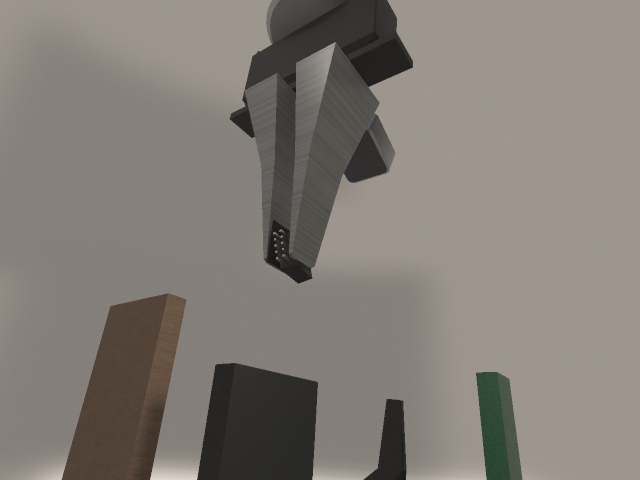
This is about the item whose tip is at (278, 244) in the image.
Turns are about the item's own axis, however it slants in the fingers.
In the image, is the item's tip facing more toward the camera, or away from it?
toward
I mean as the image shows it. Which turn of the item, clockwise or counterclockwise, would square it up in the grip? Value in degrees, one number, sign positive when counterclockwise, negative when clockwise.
-16
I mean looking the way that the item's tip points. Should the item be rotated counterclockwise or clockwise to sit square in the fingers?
counterclockwise
